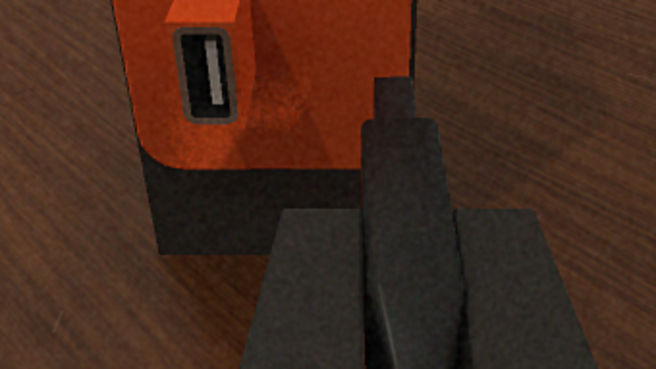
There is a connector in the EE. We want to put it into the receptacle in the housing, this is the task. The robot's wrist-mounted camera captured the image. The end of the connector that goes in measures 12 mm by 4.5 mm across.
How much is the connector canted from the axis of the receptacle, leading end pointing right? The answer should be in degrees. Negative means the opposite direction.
-1
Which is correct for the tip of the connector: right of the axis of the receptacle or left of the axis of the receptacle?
Right
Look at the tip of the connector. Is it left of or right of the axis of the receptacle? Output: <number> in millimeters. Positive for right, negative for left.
23.7
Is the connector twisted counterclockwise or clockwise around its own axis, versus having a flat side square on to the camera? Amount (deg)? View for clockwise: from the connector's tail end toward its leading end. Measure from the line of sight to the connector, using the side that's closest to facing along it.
5° clockwise
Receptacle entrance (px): (206, 77)
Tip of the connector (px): (391, 117)
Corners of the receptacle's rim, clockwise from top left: (179, 33), (221, 33), (231, 117), (191, 117)
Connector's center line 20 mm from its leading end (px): (401, 228)
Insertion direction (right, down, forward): [0.00, -0.57, 0.82]
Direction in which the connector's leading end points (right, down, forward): [-0.02, -0.57, 0.82]
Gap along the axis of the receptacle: 8.7 mm
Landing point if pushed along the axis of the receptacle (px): (390, 79)
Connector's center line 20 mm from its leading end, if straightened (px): (397, 228)
